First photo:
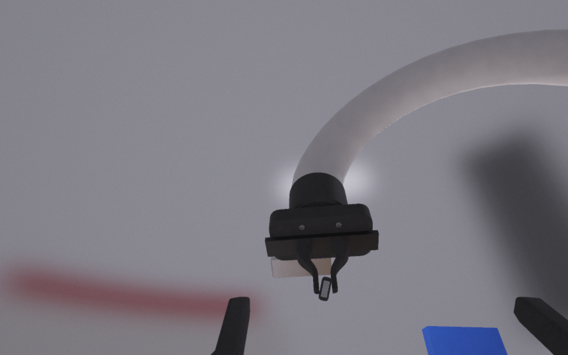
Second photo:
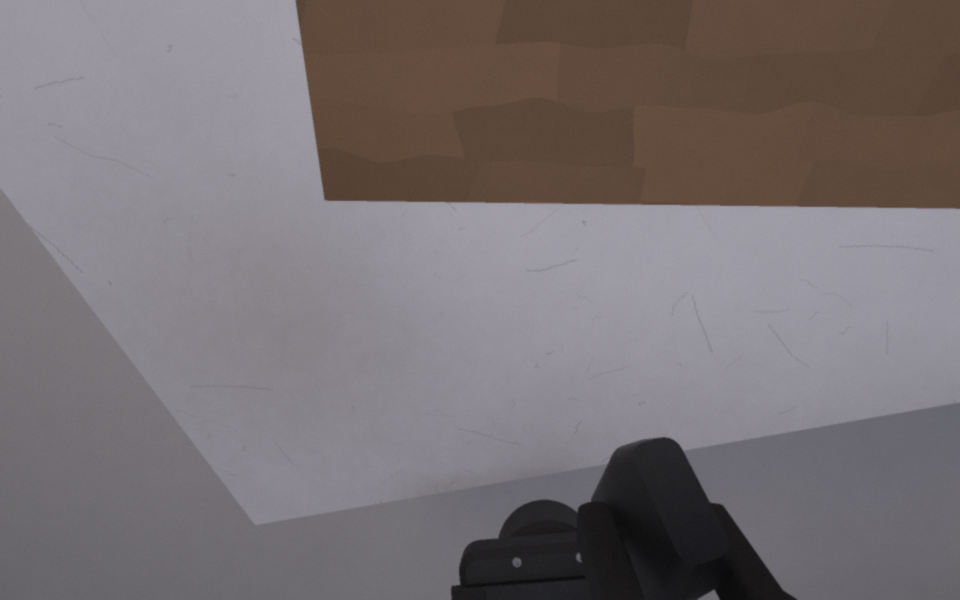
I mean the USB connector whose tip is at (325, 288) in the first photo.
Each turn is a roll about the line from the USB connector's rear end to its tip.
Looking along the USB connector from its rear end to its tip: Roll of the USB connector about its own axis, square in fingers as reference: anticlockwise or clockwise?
anticlockwise
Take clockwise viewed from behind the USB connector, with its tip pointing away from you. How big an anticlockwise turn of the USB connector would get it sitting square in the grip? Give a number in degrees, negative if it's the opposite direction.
-16.6
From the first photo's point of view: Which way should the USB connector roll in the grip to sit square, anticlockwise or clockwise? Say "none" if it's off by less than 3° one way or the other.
anticlockwise
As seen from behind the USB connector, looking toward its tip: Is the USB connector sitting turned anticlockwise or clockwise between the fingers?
anticlockwise
